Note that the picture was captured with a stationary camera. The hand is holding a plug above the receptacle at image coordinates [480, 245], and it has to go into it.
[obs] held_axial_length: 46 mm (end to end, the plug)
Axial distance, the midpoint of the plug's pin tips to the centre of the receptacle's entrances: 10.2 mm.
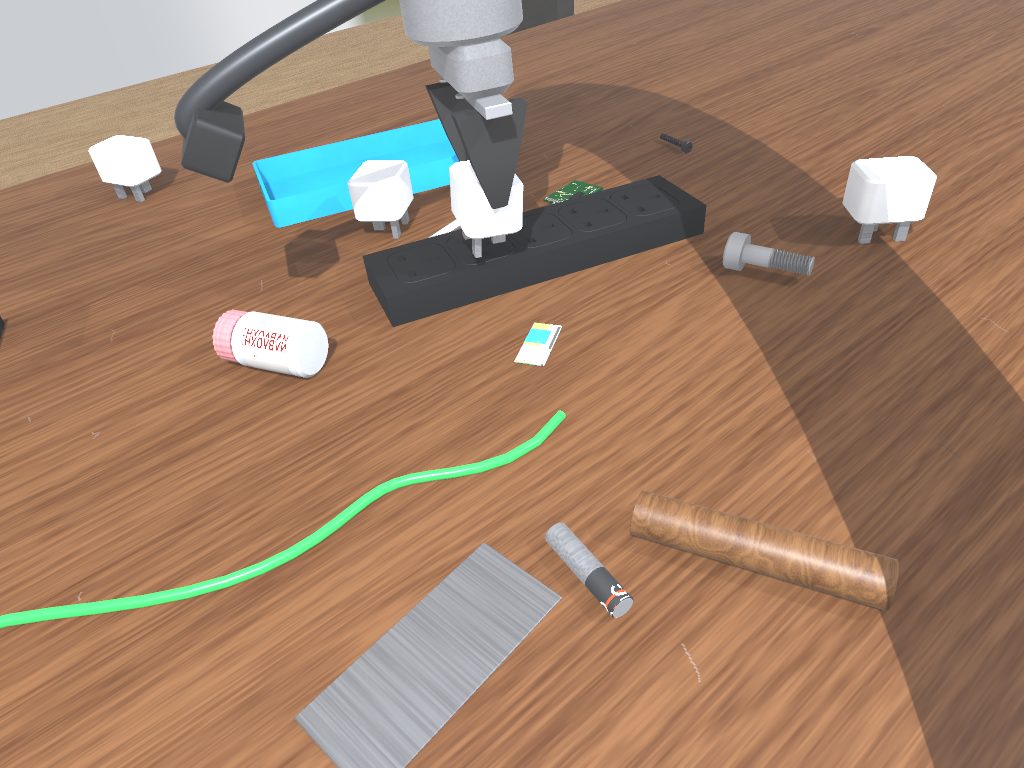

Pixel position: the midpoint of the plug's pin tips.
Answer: (486, 243)
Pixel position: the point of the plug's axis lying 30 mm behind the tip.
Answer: (486, 199)
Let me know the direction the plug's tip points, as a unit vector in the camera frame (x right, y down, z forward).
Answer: [-0.01, 0.74, 0.67]
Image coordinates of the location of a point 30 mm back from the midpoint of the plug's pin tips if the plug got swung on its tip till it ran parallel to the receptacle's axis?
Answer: (481, 198)
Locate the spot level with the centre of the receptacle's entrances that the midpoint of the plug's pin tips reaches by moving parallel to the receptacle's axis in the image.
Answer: (488, 258)
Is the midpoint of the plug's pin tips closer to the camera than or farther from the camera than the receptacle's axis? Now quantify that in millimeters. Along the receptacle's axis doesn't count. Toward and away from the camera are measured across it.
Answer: closer, 17.5 mm
